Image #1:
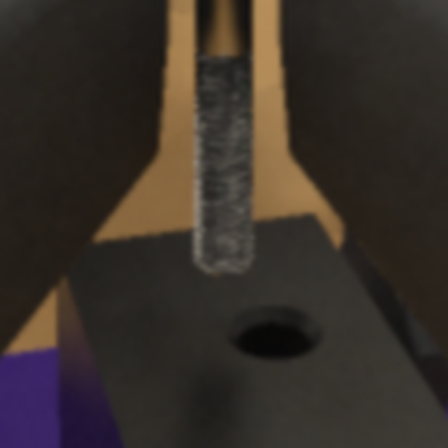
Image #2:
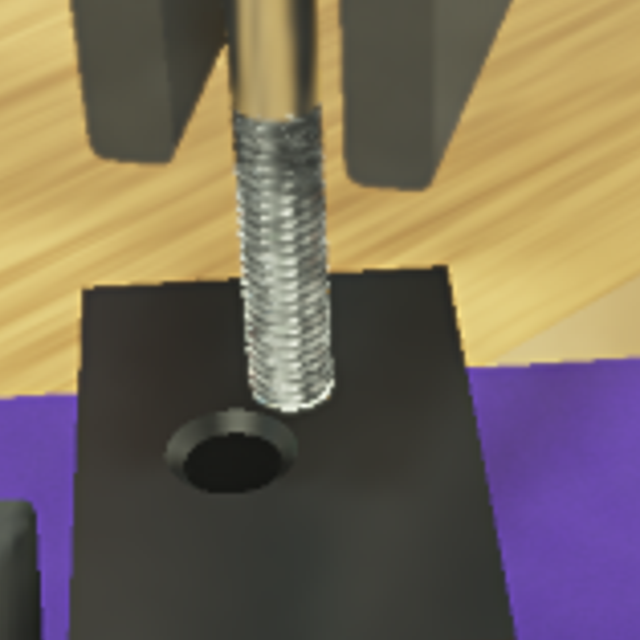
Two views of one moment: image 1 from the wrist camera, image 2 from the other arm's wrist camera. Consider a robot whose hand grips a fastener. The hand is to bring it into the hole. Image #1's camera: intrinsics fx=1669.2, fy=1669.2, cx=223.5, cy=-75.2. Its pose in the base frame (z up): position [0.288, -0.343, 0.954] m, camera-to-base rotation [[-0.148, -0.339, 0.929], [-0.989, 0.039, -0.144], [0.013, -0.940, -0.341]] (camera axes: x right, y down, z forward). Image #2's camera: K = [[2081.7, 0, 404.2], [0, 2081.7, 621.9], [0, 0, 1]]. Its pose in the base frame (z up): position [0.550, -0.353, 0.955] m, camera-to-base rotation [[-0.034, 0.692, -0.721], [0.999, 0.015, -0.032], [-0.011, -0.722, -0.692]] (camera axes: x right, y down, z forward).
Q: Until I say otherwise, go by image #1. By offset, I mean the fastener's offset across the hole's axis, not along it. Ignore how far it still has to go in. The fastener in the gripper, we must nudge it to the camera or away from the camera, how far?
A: To the camera, 1.0 mm.

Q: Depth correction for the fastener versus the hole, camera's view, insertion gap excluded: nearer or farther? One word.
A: nearer

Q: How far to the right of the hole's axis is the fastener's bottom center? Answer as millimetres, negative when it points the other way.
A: -5.2

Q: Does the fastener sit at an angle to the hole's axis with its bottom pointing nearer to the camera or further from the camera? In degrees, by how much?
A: nearer, 1.4 deg
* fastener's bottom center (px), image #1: (223, 261)
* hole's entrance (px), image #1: (274, 332)
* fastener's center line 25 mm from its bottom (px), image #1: (223, 29)
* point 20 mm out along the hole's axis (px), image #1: (278, 155)
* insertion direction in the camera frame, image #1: [-0.01, 0.94, 0.34]
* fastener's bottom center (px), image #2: (291, 386)
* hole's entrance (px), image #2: (231, 451)
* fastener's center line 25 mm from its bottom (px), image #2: (274, 73)
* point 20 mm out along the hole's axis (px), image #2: (211, 221)
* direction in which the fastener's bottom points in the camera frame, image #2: [0.00, 0.70, 0.71]
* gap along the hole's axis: 7.5 mm
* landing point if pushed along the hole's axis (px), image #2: (296, 468)
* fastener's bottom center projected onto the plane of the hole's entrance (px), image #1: (222, 325)
